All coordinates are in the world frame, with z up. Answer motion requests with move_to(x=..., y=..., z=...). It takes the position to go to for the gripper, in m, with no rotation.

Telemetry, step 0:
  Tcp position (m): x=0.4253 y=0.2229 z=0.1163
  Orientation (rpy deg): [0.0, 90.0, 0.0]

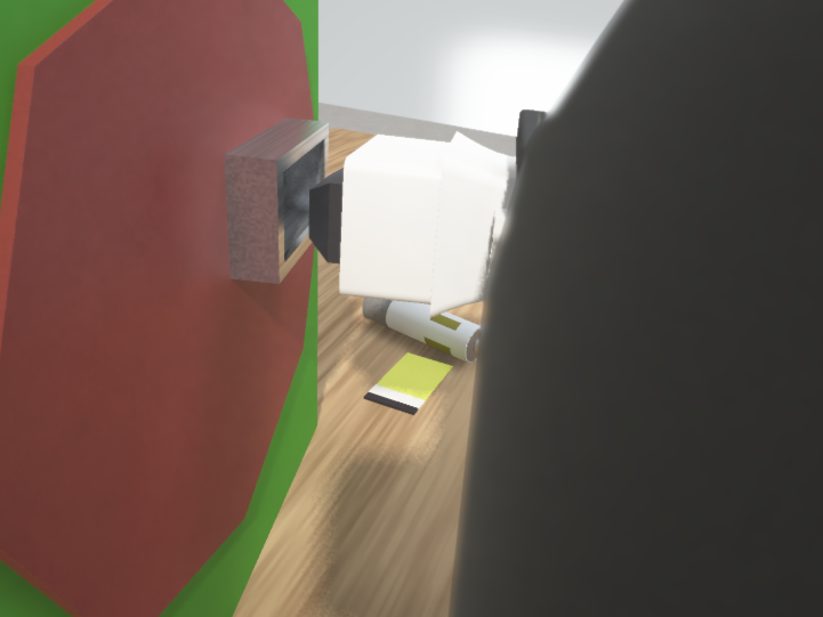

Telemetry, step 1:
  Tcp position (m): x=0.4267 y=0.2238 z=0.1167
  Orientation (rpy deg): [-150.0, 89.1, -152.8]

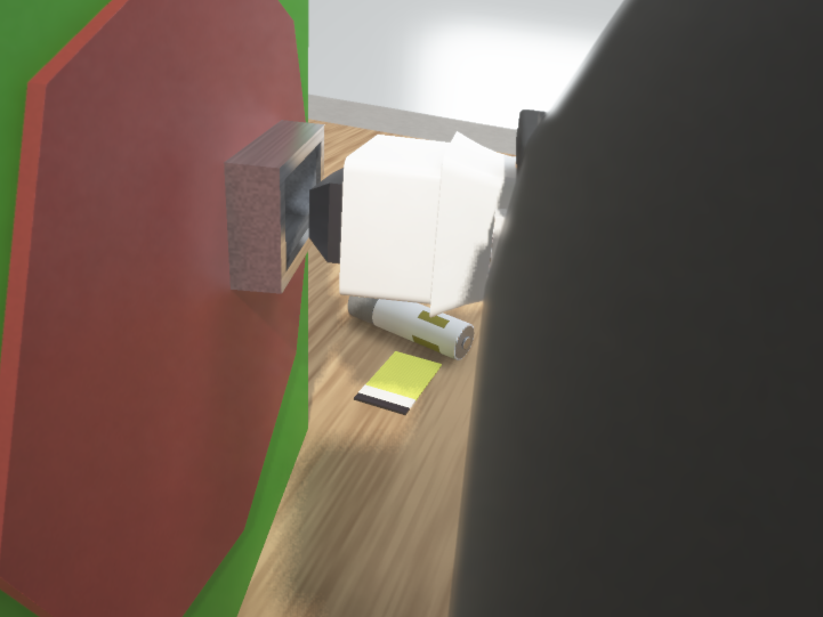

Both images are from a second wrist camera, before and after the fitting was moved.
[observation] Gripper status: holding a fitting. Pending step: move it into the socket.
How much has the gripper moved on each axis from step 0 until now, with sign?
x=0.0014 y=0.0009 z=0.0004
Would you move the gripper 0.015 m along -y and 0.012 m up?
move_to(x=0.4267, y=0.2088, z=0.1287)
